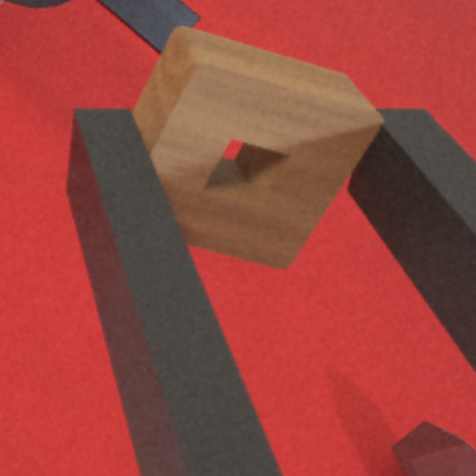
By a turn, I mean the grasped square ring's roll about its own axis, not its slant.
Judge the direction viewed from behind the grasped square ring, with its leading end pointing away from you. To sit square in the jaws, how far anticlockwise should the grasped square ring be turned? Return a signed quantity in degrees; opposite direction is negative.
17.6
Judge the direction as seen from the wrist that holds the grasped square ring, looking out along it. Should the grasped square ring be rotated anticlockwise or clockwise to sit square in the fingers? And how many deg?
17.6° anticlockwise
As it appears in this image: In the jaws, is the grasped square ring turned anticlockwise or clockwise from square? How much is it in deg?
17.6° clockwise
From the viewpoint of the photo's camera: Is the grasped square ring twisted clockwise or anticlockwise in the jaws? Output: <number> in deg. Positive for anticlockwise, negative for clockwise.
-17.6
